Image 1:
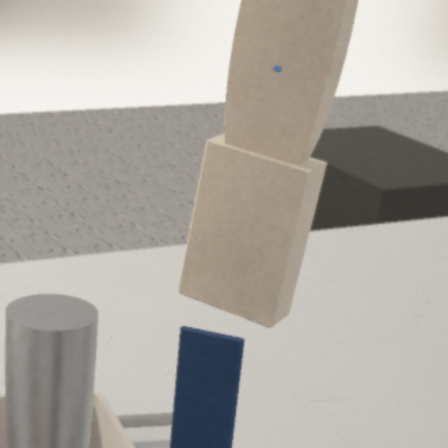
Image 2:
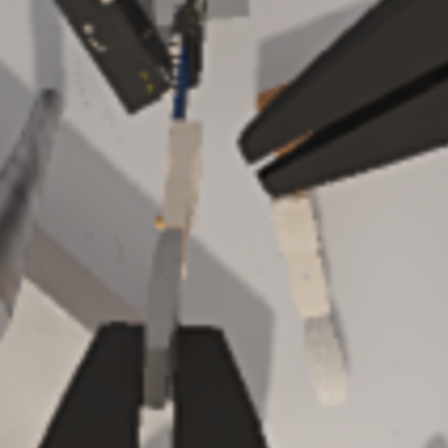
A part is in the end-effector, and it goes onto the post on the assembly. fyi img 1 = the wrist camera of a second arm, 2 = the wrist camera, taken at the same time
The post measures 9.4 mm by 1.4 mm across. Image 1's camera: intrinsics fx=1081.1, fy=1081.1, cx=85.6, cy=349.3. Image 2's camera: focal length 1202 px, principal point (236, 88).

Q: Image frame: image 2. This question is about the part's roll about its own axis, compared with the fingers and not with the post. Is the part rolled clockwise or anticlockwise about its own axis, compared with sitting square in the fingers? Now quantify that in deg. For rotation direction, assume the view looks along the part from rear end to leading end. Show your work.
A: Across its leading end, its midline runs from (170, 153) to (201, 155)
Square in the fingers, that would run from (170, 153) to (201, 154)
So it's rolled about 0°
Answer: 0 degrees
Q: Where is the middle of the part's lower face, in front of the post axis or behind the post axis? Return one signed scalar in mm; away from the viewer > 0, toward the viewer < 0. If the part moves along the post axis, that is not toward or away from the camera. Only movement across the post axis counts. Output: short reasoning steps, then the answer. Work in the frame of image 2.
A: Image 2: leading end at (185, 154), post at (174, 157)
Image 1: leading end at (232, 304), post at (212, 333)
Let g be the gap along the axis, d the offset away from image 2's camera, and s the offset to the right in image 2
s ≈ 2.2 mm
In image 2 it looks -0.8 mm out along the axis: 0.41 g + 0.91 d - 0.01 s = -0.8
In image 1 it looks 4.2 mm out along the axis: 0.91 g + 0.18 d - 0.36 s = 4.2
Solving: g = 6.2 mm, d = -3.7 mm
Answer: -3.7
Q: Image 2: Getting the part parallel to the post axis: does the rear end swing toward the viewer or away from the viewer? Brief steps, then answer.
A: Leading end at (185, 154)
50 mm back along its center line: (172, 252)
If it were straight, that would be at (174, 281)
The difference has a component of 27.6 px toward the viewer
At about 5.5 px/mm, that's 27.6 / 5.5 = 5.0 mm
Its rear end leans asin(5.0 / 50) = 6° that way, so its leading end points away from the viewer
Answer: away
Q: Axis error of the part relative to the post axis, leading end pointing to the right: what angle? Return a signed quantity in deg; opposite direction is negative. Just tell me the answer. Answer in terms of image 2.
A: +1
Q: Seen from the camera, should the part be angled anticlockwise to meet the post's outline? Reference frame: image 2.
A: Yes
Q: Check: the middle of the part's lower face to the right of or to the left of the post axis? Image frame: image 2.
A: right
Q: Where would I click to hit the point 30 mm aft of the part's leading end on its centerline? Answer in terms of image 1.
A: (281, 83)
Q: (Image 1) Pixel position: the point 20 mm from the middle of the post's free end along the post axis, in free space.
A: (226, 196)
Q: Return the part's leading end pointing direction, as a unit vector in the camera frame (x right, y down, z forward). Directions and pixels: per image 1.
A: [-0.13, 0.88, 0.46]
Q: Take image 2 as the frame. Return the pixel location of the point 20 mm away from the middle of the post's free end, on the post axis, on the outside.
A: (169, 200)
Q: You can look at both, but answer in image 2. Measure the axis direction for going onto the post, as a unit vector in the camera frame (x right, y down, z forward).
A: [0.00, -0.36, 0.93]
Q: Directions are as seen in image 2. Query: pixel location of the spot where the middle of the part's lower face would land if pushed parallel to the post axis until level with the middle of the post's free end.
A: (186, 141)
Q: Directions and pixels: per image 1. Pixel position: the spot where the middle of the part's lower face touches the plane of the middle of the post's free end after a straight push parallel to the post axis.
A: (228, 345)
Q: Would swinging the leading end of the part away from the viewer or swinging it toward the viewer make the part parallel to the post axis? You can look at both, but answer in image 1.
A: toward
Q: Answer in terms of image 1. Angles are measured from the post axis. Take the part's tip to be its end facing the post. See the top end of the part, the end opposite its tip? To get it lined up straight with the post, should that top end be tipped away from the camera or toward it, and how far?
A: Away from the camera, 2 degrees.
